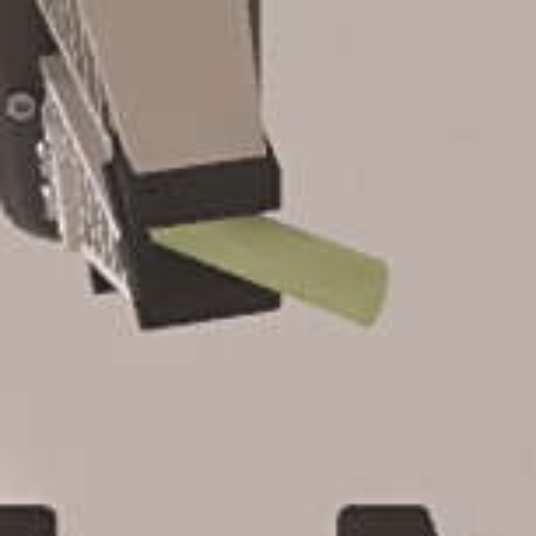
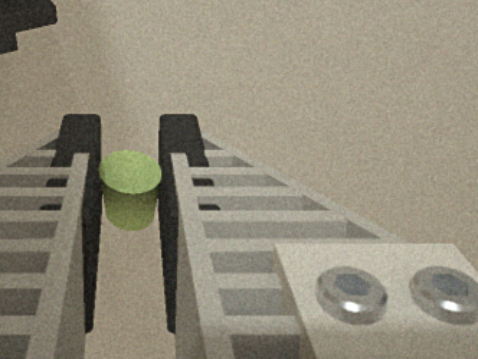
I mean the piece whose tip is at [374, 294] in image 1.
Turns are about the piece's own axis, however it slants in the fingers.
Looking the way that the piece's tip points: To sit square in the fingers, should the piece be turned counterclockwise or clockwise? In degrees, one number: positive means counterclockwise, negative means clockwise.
8.5
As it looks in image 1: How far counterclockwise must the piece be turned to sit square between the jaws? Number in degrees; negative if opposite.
-8.5
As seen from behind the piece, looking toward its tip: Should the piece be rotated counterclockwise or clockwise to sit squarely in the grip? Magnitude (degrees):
counterclockwise, 8.5 degrees
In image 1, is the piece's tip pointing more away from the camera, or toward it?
toward
